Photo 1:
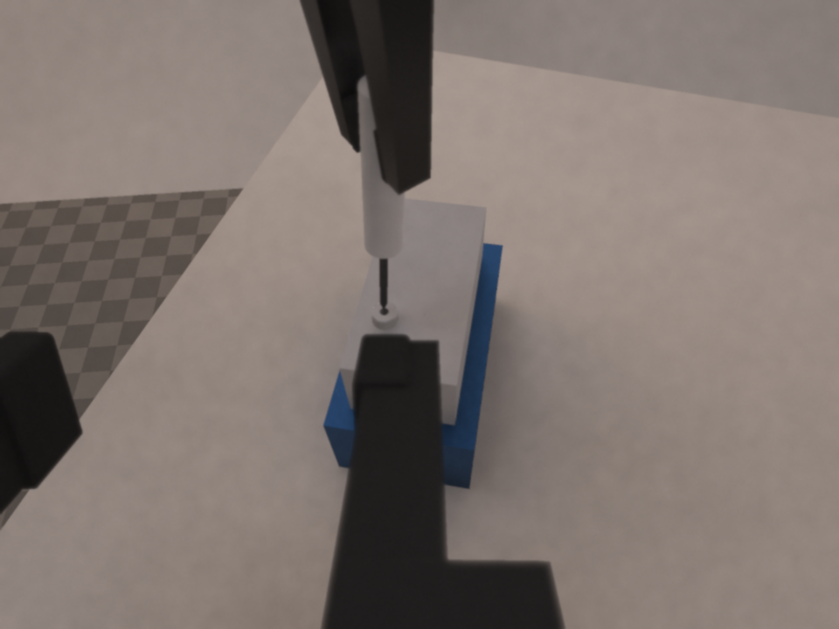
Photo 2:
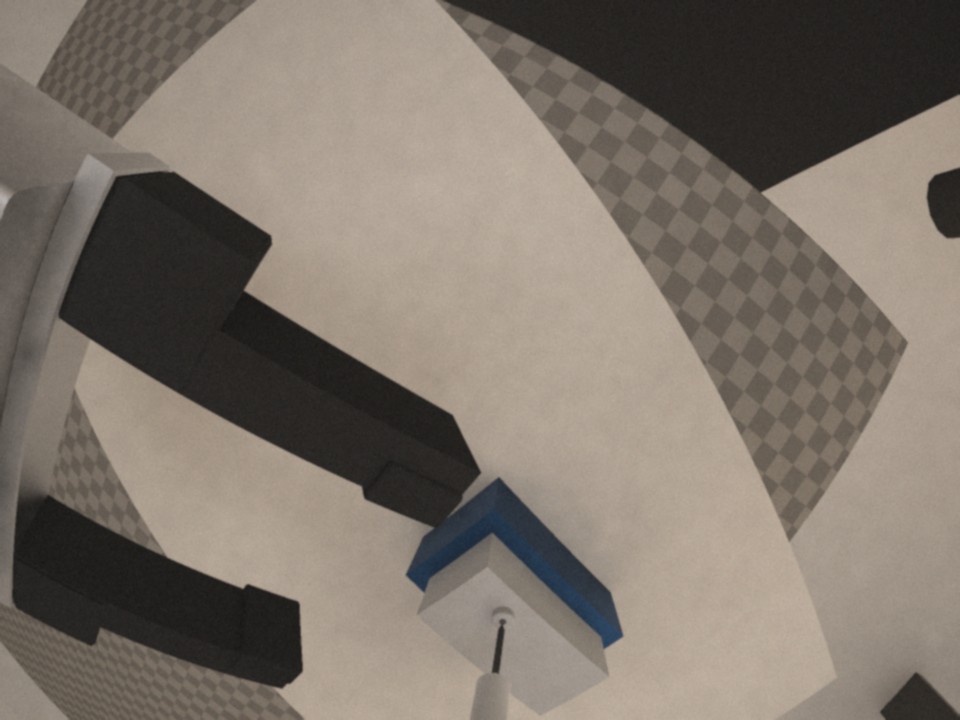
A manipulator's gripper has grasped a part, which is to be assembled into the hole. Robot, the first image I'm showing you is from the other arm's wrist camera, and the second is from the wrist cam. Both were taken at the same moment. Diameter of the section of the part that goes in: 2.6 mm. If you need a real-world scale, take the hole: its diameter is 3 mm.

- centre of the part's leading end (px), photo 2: [502, 623]
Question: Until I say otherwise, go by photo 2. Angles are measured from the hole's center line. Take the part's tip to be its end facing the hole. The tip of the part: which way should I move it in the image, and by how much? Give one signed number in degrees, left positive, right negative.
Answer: 2°
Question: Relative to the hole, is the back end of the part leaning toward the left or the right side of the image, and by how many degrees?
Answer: Toward the left side, 2 degrees
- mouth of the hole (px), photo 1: [384, 311]
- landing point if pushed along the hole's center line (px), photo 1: [384, 311]
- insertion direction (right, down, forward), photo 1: [0.03, 0.57, 0.82]
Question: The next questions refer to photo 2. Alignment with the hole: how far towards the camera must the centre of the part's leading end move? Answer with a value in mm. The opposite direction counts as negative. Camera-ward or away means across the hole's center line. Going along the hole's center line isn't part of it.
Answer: -0.1
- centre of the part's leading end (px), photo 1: [383, 309]
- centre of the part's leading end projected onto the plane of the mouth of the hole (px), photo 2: [502, 621]
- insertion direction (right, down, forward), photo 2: [0.09, -0.09, 0.99]
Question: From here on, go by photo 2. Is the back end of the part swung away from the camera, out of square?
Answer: Yes
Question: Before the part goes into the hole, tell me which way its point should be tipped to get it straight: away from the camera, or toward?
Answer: Away
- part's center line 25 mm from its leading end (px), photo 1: [383, 260]
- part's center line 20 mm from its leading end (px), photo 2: [497, 659]
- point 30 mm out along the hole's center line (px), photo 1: [376, 253]
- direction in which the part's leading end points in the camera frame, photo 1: [-0.05, 0.58, 0.81]
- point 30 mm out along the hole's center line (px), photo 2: [498, 672]
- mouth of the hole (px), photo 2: [502, 621]
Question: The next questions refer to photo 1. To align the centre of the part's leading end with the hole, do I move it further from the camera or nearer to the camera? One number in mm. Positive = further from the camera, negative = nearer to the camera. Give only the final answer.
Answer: 0.1
